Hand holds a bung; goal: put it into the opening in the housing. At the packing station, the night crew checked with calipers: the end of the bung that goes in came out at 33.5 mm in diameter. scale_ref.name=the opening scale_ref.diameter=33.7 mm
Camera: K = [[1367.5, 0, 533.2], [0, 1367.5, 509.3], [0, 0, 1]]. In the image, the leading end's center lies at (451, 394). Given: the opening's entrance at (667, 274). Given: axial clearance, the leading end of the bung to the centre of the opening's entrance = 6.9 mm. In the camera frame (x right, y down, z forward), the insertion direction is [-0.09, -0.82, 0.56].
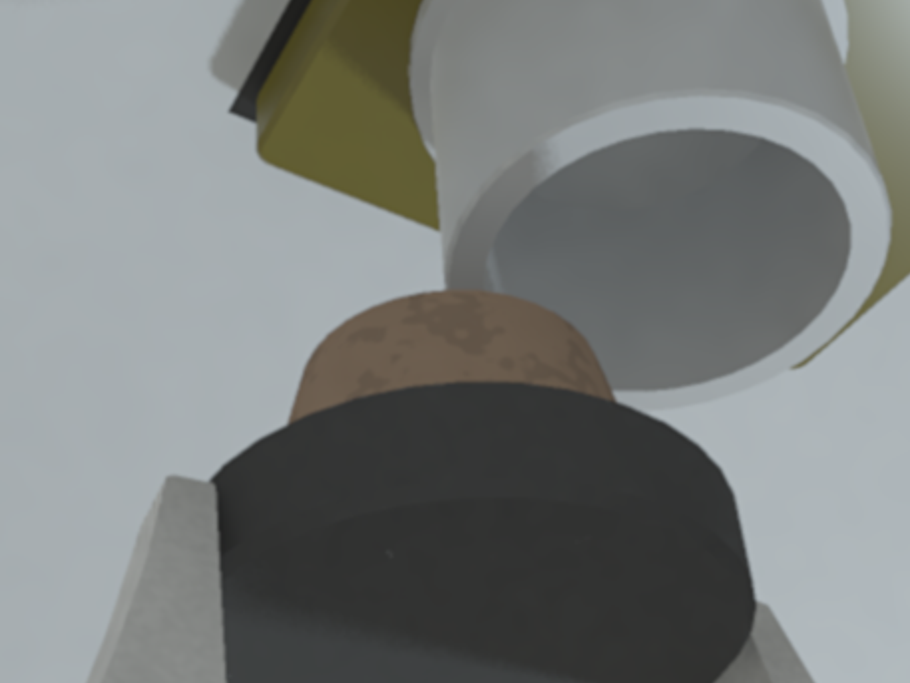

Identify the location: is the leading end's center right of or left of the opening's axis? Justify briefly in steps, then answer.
Leading end at (451, 394), opening at (667, 274)
Gap along the axis ≈ 6.9 mm
Pushed straight in, it lands at (447, 338)
Its miss has a component of 226.3 px left
Scale that way ≈ 10.72 px/mm
Offset = 226.3 / 10.72 = 21.1 mm
Answer: Left
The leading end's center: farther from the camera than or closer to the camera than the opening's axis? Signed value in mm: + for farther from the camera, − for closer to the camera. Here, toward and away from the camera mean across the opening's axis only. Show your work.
Leading end at (451, 394), opening at (667, 274)
Gap along the axis ≈ 6.9 mm
Pushed straight in, it lands at (447, 338)
Its miss has a component of 32.8 px farther from the camera
Scale that way ≈ 7.3 px/mm
Offset = 32.8 / 7.3 = 4.5 mm
Answer: 4.5
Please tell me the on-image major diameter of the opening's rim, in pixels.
372 px
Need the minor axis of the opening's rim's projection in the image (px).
254 px
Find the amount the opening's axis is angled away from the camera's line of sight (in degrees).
47 deg
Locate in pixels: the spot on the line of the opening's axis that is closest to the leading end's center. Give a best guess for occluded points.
(678, 330)
